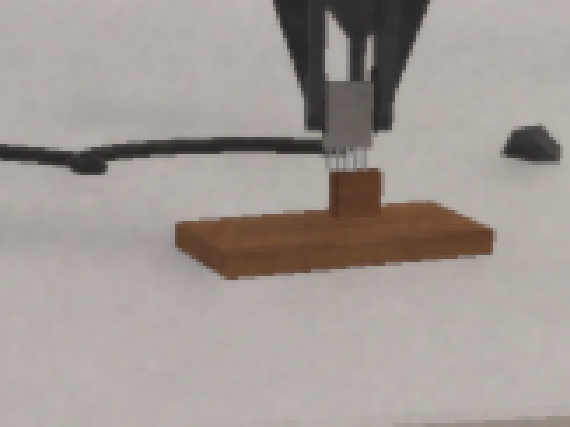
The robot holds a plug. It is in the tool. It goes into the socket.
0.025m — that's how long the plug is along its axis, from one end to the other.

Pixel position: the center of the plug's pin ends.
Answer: [346, 170]
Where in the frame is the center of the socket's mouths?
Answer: [356, 171]
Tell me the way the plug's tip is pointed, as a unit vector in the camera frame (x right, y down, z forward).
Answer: [-0.01, 0.95, 0.31]
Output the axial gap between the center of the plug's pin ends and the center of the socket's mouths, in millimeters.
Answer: 0.9 mm
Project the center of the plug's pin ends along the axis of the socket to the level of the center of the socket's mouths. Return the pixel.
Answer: [346, 173]
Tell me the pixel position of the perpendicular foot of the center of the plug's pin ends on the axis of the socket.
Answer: [356, 168]
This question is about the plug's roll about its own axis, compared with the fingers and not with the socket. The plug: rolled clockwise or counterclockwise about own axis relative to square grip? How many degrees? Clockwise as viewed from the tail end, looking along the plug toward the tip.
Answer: Hard to tell from this view: probably between 21 degrees clockwise and 22 degrees counterclockwise. A closer look or another angle would help.
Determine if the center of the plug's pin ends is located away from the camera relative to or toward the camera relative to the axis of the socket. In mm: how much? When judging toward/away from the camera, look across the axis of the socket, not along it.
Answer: Hard to tell from this view: somewhere between 14.0 mm toward and 7.0 mm away. I'd look again from closer, or from another side.
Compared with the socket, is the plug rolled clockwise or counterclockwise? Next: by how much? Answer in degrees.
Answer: Can't tell exactly from this view: probably between 56 degrees clockwise and 13 degrees clockwise. I'd look again from closer, or from another side.
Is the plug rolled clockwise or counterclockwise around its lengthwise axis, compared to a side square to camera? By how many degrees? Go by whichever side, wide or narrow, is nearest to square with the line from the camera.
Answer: Unclear from this view: probably between 4 degrees clockwise and 39 degrees counterclockwise. A closer look or another angle would help.
